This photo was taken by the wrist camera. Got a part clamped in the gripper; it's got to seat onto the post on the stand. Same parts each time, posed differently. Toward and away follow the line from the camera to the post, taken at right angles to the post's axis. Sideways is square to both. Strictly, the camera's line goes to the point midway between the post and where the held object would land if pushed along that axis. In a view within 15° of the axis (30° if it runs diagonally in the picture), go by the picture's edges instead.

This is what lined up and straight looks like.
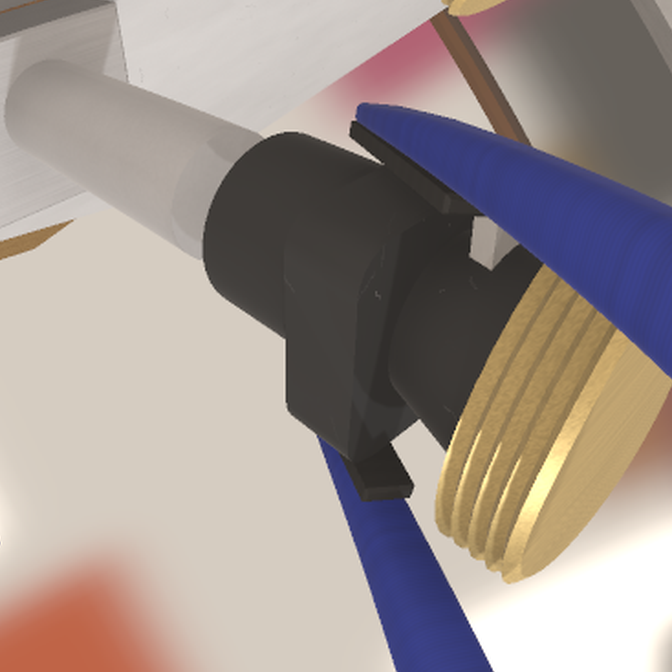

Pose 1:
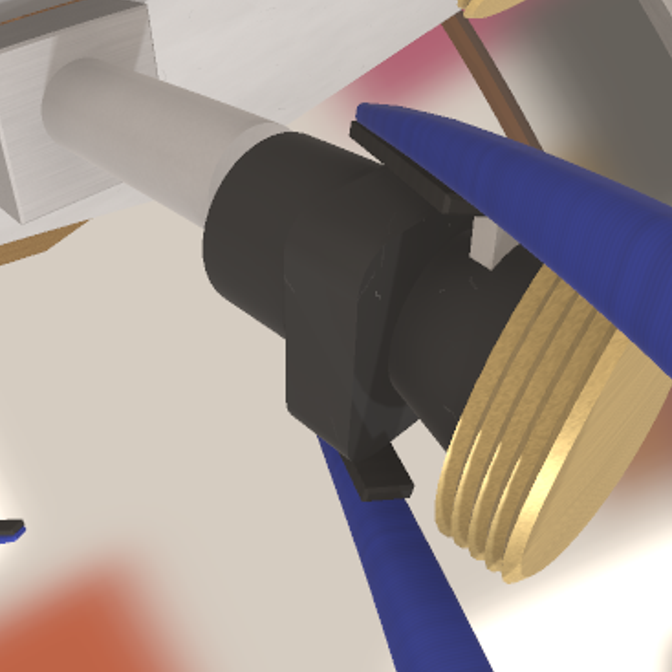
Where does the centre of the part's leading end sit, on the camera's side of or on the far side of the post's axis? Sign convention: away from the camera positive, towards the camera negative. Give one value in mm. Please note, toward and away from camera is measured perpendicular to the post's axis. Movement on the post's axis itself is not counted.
-9.3
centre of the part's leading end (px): [273, 220]
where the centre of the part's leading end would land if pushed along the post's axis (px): [216, 190]

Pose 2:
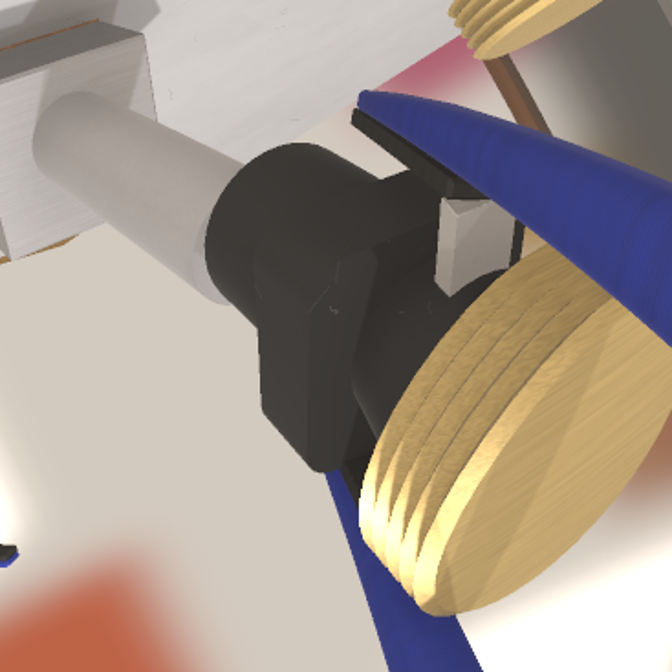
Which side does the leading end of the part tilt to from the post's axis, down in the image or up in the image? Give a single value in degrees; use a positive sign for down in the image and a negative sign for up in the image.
-5
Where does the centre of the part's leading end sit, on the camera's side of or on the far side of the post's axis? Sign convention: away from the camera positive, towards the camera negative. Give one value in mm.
-3.3
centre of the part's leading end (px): [282, 227]
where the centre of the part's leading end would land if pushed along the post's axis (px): [252, 210]

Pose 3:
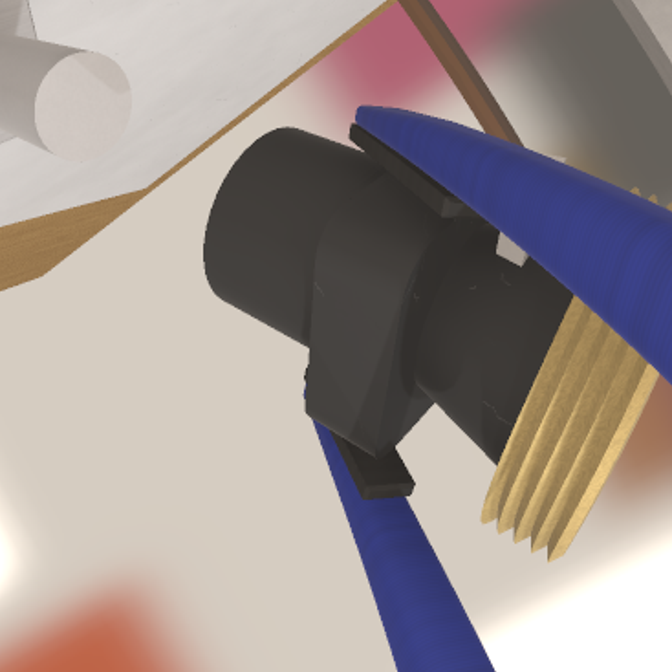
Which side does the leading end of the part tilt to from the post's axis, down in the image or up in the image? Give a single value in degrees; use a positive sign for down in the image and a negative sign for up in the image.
0
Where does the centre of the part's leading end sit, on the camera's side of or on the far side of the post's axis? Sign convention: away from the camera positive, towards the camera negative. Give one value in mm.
+2.7
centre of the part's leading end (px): [265, 217]
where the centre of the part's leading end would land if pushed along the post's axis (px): [84, 138]

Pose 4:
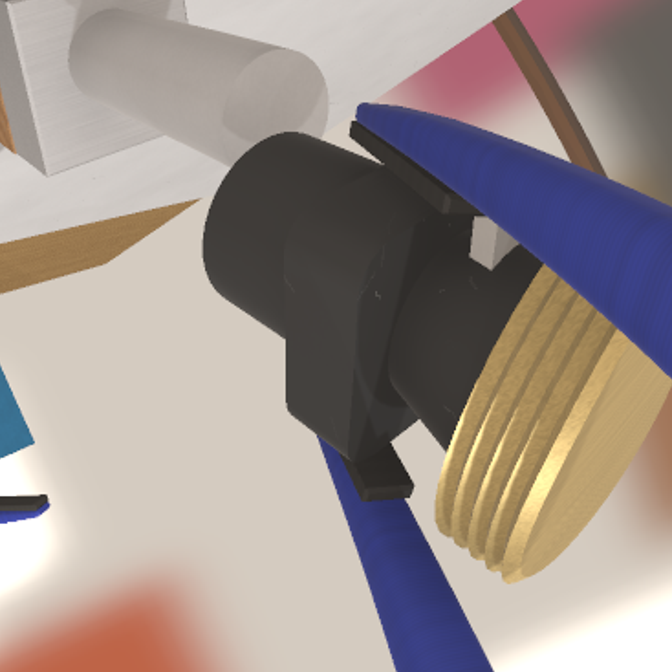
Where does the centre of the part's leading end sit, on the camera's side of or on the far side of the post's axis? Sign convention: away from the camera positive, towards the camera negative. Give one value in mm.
-3.7
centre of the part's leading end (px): [273, 220]
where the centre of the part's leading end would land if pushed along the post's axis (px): [225, 192]

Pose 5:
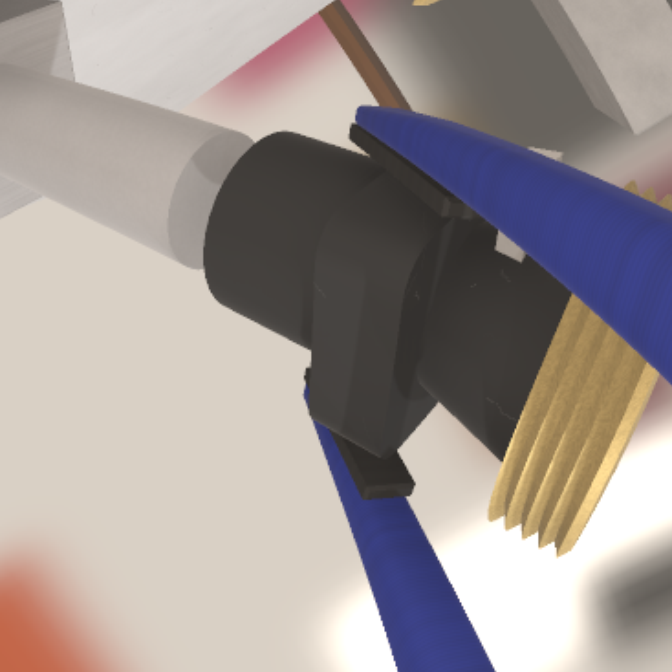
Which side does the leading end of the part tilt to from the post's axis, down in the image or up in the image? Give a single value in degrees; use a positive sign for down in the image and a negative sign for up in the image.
0
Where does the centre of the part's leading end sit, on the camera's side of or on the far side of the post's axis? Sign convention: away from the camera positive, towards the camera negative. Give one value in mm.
+0.1
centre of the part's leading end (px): [264, 221]
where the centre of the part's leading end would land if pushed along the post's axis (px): [218, 202]

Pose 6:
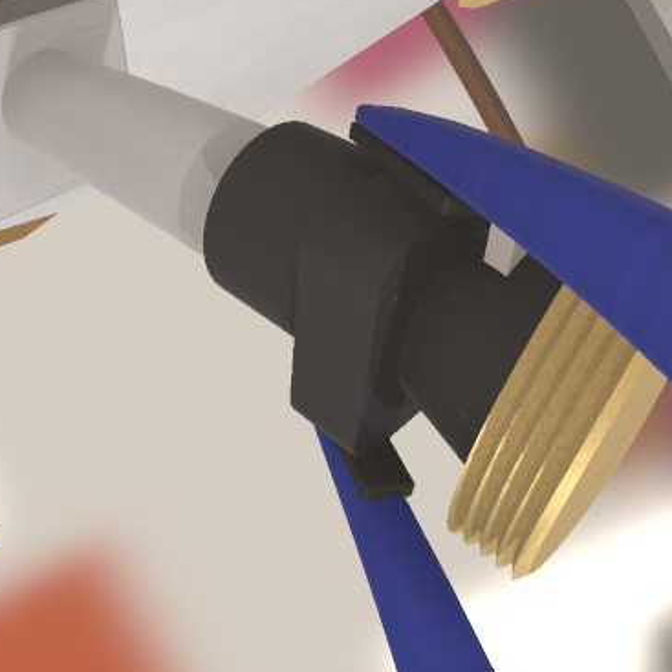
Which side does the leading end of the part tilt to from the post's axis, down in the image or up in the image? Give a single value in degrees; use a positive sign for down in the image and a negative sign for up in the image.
-1
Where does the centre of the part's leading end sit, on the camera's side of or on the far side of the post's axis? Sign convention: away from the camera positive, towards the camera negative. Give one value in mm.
+0.2
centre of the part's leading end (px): [271, 209]
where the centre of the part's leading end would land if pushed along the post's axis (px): [237, 191]

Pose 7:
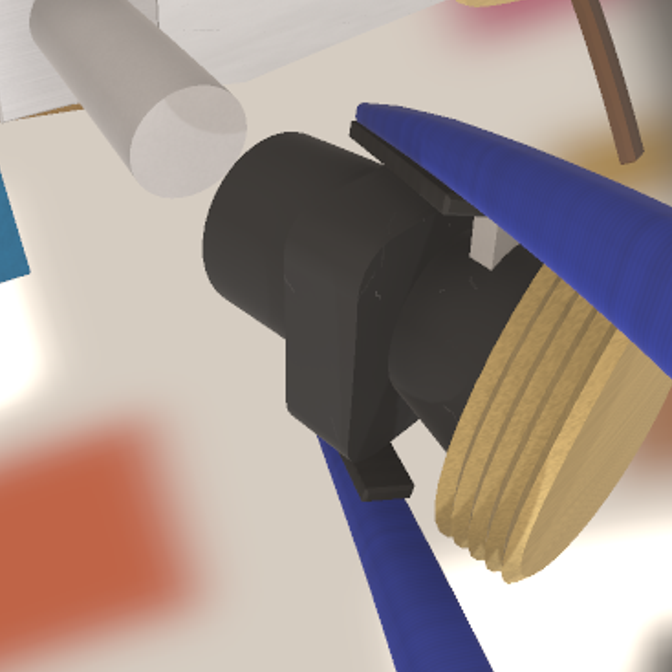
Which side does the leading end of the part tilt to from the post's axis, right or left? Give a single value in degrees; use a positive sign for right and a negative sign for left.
-16
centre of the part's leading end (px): [273, 220]
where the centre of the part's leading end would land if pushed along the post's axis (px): [200, 139]
